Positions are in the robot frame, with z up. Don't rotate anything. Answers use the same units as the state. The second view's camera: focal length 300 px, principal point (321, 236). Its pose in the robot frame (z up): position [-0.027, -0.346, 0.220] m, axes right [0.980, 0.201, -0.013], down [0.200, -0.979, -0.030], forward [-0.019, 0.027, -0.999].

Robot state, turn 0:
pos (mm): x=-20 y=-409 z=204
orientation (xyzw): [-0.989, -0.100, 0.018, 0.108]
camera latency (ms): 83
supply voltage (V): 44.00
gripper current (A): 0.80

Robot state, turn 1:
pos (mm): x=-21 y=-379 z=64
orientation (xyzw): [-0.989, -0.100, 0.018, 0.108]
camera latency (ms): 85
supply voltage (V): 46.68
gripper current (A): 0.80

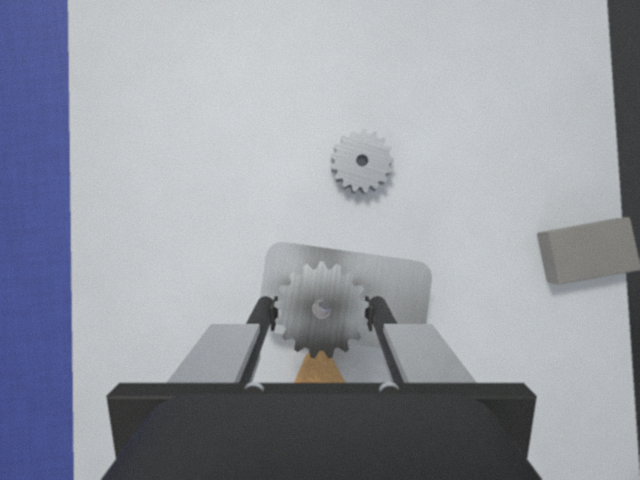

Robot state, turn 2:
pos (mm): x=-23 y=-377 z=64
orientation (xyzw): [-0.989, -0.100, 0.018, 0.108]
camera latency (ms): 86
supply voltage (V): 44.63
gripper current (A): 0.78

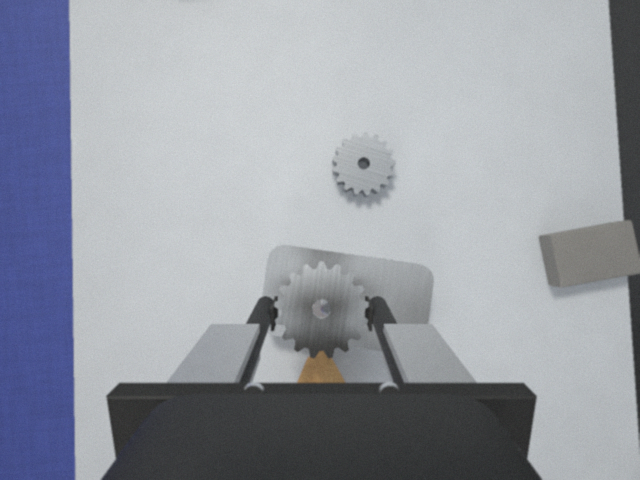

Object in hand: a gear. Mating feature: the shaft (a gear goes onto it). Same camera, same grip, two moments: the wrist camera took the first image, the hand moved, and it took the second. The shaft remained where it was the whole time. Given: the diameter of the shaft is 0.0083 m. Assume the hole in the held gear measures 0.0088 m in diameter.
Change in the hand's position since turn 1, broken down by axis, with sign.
x=-2 y=2 z=0
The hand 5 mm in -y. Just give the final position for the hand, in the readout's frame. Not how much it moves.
x=-23 y=-382 z=64
